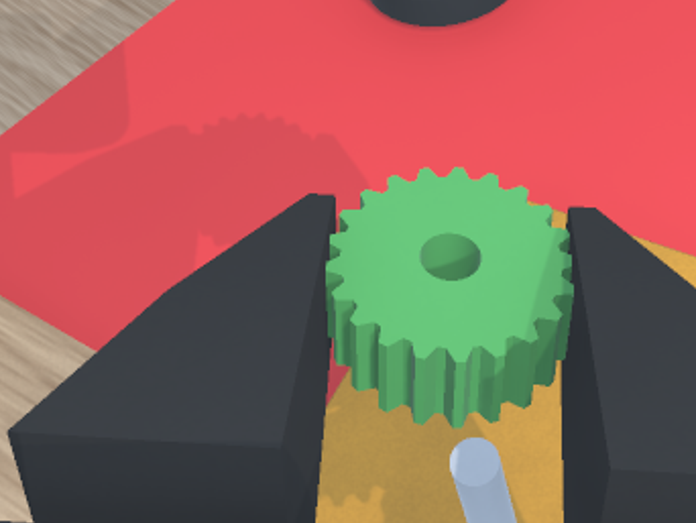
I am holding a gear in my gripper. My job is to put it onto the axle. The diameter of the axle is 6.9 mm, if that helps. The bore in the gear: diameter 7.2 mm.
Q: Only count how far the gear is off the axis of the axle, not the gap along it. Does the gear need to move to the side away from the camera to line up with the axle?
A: No

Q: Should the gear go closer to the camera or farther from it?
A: Closer

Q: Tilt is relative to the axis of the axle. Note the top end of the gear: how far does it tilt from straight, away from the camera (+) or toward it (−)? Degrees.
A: 5°

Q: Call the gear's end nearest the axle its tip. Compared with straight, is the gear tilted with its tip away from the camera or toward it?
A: It's tilted with its tip toward the camera.

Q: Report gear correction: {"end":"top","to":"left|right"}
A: {"end":"top","to":"left"}

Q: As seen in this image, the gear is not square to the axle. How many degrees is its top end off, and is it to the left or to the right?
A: 12 degrees, to the right
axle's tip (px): (474,461)
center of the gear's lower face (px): (447,322)
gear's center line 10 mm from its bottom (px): (450,266)
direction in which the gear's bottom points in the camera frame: [0.00, 0.81, 0.58]
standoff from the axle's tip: 30.8 mm
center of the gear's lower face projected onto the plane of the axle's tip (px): (480,442)
